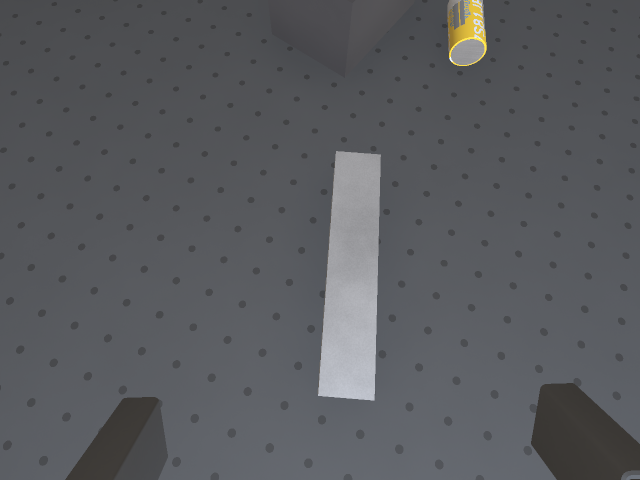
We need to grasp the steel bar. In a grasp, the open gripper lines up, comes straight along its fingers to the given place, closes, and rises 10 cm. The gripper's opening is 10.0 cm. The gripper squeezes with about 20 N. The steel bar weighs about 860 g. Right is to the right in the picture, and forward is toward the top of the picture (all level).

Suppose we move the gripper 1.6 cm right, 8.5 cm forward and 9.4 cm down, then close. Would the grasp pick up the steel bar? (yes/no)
yes
